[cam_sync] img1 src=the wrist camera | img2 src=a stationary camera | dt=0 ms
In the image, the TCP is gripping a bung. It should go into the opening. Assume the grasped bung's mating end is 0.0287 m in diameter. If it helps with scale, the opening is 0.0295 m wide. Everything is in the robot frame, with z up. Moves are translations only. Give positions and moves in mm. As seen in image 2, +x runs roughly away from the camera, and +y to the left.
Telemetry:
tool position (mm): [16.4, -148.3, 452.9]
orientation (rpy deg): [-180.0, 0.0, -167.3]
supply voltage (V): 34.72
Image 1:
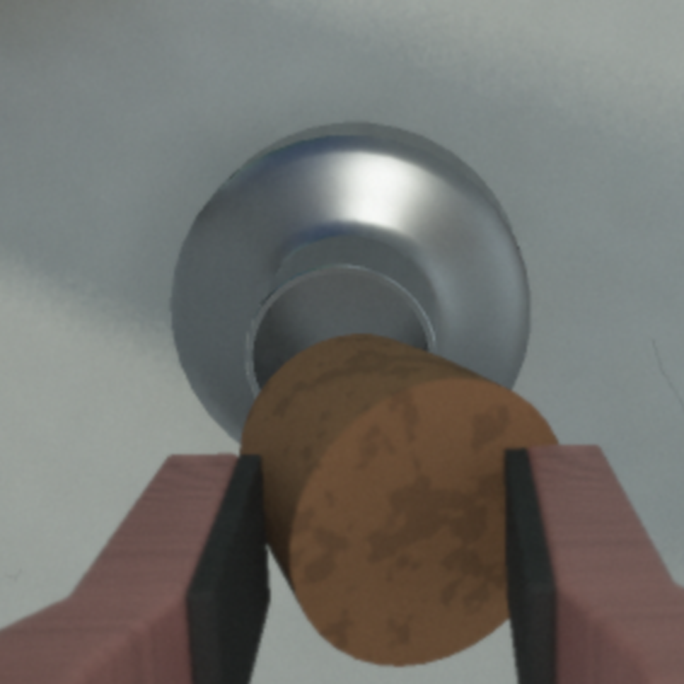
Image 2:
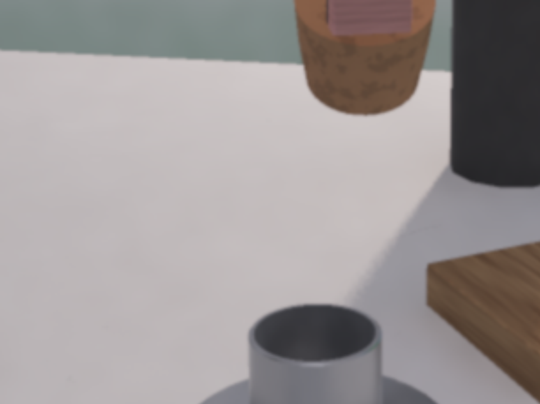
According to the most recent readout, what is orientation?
[-180.0, 0.0, -167.3]
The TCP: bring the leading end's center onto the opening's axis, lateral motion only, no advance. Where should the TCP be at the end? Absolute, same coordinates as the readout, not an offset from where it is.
[19.5, -136.7, 452.9]
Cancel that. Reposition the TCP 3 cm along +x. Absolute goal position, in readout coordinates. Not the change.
[46.4, -148.3, 452.9]
